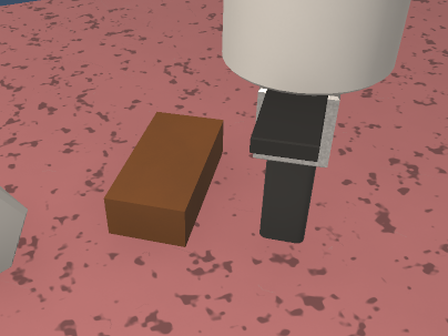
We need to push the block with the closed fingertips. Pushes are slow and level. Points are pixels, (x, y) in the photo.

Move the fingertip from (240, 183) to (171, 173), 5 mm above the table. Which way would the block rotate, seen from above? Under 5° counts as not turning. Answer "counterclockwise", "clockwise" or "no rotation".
counterclockwise
